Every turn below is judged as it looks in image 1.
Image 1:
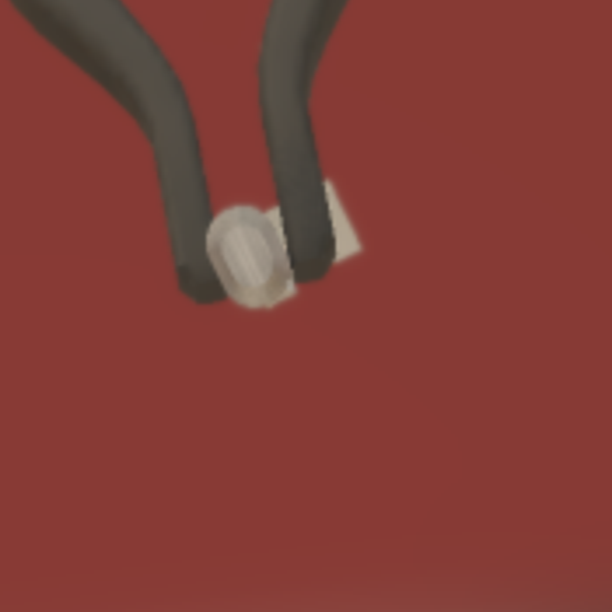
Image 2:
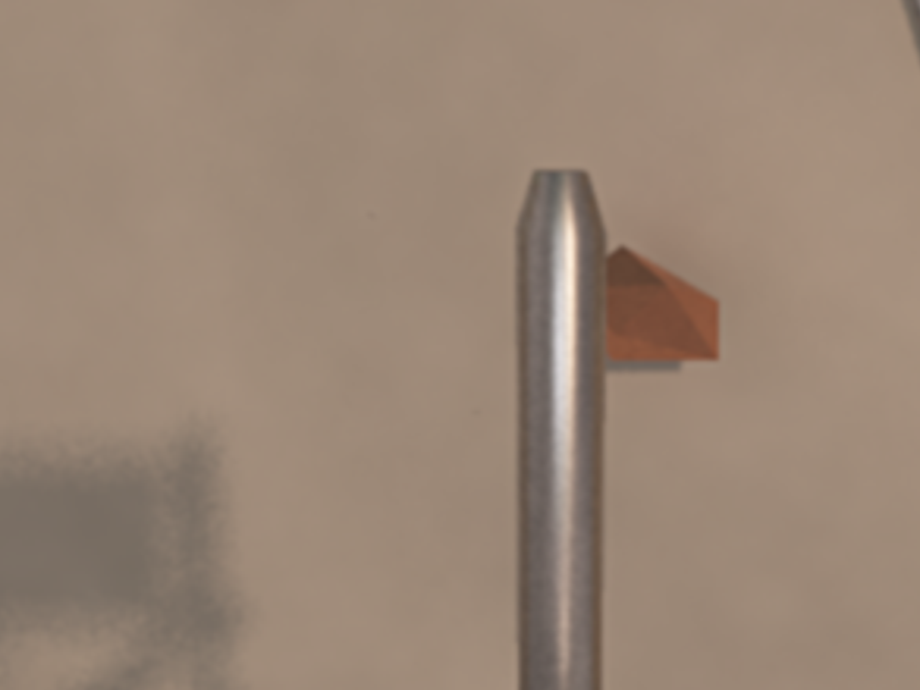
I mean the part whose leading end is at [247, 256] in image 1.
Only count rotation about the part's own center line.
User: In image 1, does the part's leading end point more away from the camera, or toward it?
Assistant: Toward
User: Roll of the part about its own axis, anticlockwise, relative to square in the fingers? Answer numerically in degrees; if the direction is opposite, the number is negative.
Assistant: 16
